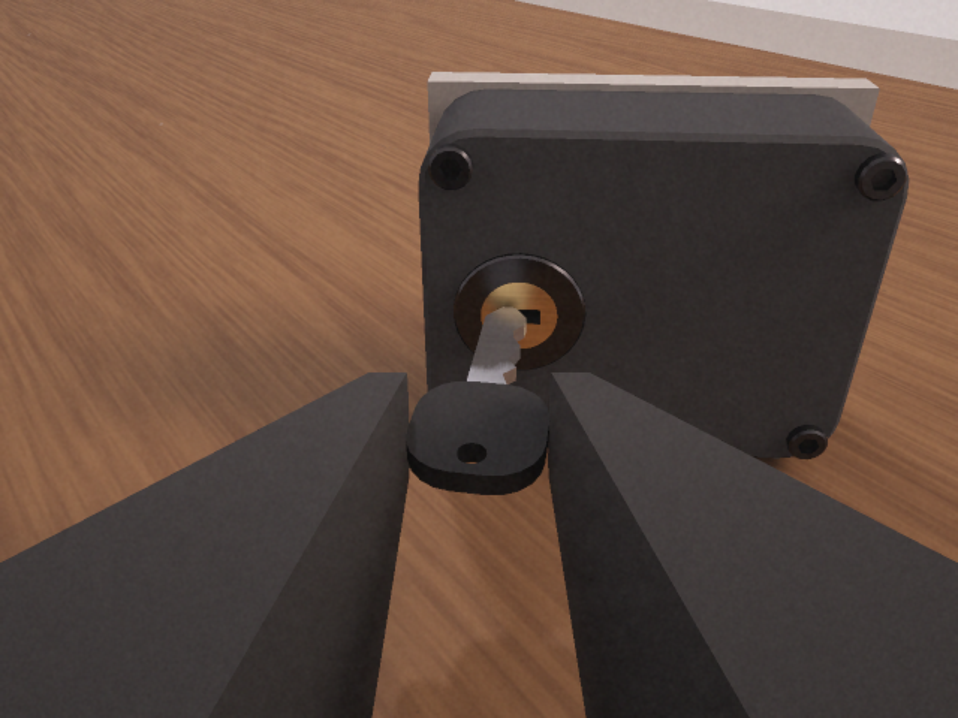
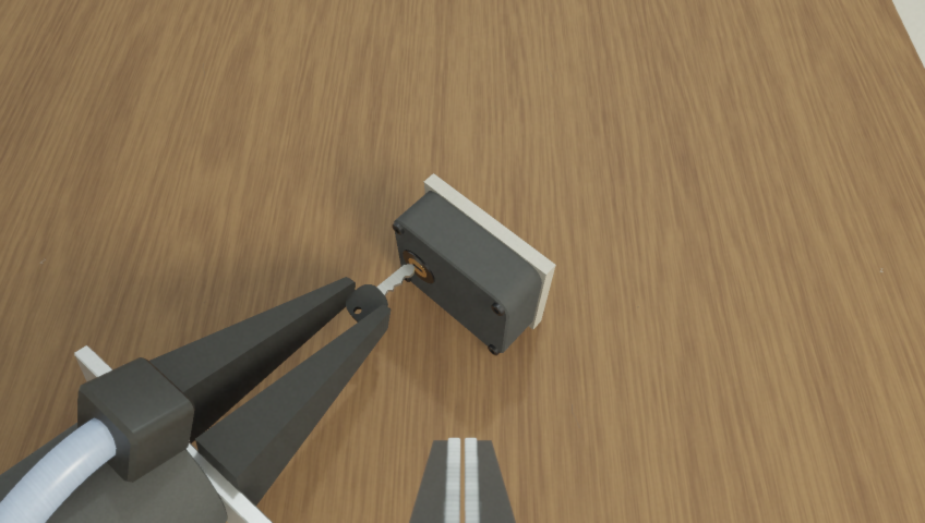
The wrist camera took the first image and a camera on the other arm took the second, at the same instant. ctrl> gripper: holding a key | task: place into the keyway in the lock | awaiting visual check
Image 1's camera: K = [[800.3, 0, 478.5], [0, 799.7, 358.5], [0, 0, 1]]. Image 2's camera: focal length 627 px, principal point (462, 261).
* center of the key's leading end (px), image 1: (509, 313)
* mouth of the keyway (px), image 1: (519, 316)
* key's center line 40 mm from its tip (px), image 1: (466, 483)
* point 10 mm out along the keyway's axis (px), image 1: (517, 347)
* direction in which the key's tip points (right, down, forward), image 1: [0.17, -0.59, 0.79]
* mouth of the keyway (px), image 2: (417, 267)
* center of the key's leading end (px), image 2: (413, 266)
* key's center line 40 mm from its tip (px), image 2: (352, 316)
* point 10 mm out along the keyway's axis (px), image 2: (403, 280)
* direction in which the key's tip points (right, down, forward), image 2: [0.74, -0.62, 0.27]
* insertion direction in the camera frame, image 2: [0.67, -0.64, 0.36]
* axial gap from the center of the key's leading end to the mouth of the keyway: 1.4 mm
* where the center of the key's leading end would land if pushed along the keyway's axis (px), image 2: (415, 264)
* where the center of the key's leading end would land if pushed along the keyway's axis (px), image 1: (509, 309)
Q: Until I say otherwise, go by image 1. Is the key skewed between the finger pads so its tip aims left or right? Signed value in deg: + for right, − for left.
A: +10
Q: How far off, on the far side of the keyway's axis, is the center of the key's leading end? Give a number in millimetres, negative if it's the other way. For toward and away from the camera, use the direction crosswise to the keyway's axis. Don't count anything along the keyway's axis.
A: -1.2
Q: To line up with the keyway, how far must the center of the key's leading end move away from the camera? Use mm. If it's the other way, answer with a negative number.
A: +1.2
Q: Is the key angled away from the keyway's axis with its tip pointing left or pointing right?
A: right
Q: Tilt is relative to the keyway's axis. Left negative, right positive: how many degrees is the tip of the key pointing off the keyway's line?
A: 5°
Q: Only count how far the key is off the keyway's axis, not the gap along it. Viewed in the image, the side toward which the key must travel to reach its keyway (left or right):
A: Right
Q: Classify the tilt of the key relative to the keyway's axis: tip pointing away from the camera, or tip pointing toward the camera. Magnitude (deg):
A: toward, 4°
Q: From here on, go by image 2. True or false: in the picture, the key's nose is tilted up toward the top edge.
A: False
